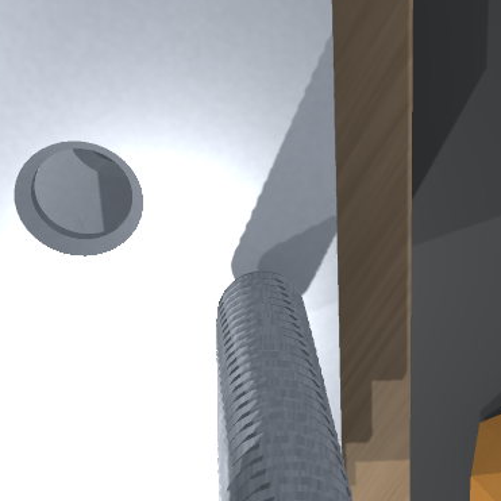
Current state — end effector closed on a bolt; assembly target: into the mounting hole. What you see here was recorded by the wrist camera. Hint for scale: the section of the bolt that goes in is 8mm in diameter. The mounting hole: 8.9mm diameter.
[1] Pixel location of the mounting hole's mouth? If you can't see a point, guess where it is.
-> (79, 199)
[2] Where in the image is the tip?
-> (260, 310)
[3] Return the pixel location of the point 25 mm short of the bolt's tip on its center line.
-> (279, 458)
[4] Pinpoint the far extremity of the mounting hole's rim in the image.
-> (67, 242)
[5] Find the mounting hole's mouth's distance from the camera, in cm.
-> 9.0 cm
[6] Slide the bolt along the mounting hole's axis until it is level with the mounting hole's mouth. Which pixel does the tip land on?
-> (262, 292)
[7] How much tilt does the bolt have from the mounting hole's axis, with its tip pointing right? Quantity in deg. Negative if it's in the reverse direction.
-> -3
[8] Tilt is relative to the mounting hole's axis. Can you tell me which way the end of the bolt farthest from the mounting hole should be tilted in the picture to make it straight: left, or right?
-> Left
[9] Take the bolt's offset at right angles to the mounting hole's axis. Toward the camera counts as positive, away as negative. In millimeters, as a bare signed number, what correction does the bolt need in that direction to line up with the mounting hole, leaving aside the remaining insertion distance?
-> 4.1
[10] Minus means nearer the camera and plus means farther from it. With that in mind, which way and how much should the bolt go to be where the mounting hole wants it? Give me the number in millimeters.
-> -4.1 mm
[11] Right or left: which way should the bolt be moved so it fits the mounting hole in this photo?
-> left
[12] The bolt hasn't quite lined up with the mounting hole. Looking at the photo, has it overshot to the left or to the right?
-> It has overshot to the right.
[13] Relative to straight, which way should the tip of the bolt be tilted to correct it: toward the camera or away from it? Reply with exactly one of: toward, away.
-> toward
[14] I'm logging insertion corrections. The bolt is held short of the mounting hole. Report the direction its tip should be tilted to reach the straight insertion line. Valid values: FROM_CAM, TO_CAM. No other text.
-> TO_CAM
